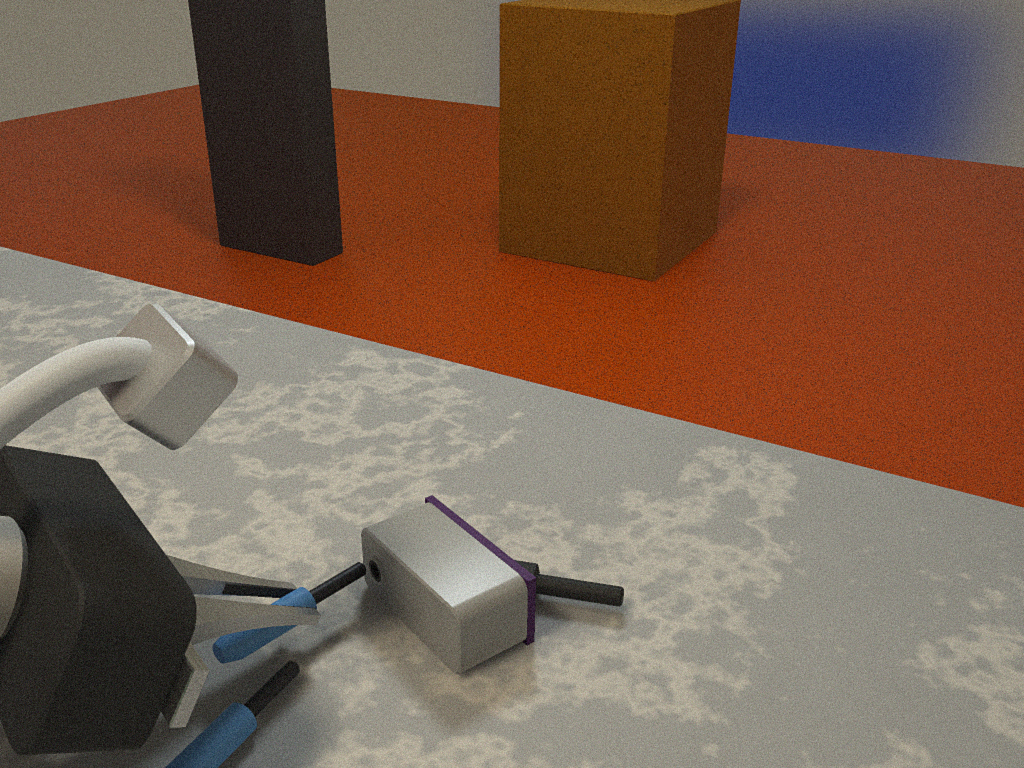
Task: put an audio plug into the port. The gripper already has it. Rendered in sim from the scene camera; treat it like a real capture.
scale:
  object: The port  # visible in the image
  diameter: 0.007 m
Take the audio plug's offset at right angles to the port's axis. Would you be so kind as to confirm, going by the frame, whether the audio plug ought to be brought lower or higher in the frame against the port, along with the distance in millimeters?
Lower, 3.4 mm
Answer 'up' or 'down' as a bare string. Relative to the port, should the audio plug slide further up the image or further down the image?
down
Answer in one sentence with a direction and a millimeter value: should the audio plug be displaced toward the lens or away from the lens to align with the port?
It should be displaced 3.9 mm toward the lens.
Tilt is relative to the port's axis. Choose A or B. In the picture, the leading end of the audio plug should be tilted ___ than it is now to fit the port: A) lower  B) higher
A
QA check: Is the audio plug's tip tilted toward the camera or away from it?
The tip is tilted 8.5° away from the camera.
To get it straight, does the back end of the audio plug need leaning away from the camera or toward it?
Away from the camera
